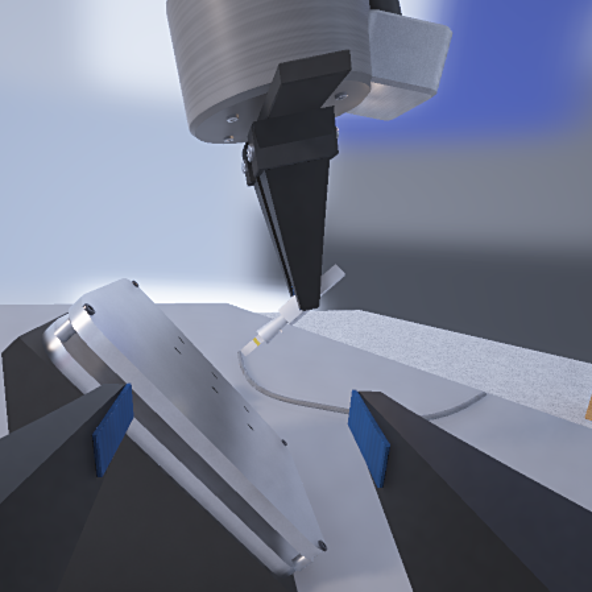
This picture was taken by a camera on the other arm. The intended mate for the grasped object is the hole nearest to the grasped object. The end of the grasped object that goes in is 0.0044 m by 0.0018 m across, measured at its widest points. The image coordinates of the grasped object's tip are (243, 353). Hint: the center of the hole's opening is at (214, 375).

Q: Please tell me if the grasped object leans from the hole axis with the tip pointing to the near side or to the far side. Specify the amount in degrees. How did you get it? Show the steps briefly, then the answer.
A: If it were straight, the grasped object would be seen about 83° from end-on
It's seen about 83° from end-on
Its tail end leans 83 - 83 = 0°
So: 0 degrees

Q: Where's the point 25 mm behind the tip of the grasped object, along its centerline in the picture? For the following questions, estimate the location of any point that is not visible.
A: (280, 321)

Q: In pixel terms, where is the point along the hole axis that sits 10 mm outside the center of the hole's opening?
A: (228, 363)

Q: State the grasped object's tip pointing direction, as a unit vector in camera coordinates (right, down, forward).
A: [-0.75, 0.65, 0.15]

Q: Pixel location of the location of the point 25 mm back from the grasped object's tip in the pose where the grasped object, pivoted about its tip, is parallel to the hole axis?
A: (281, 321)

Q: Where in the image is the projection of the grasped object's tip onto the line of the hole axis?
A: (242, 351)

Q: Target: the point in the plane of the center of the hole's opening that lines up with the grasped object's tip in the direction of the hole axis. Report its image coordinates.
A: (214, 378)
